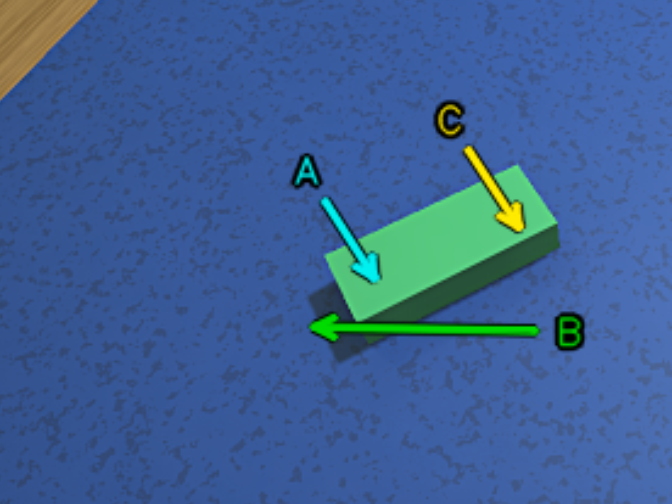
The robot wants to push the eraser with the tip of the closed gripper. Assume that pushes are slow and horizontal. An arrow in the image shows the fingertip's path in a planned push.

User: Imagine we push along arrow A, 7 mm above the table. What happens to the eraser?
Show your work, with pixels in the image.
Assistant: The push goes from [325, 201] to [374, 277].
In the image, it goes mostly down.
The center of mass is at [445, 251].
The push's line passes left of the center of mass.
Pushing down, left of the center of mass, turns it counterclockwise.
Answer: It slides, and turns counterclockwise by about 35° (seen from above).
